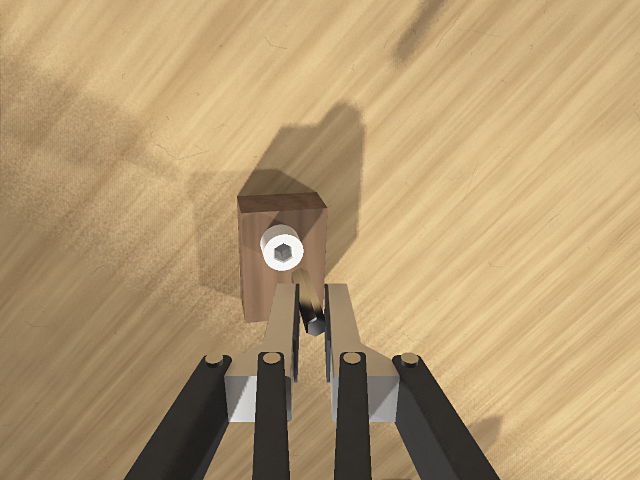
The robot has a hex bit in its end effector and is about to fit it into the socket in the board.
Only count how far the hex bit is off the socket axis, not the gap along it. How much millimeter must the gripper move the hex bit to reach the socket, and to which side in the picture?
2.6 mm to the left
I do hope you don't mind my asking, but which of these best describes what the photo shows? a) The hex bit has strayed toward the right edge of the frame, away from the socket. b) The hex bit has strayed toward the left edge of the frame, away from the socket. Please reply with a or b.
a
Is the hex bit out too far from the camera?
Yes
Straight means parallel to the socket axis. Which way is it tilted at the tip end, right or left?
right
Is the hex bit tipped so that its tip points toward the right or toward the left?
Its tip points toward the right.
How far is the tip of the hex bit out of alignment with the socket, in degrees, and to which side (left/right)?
2 degrees, right
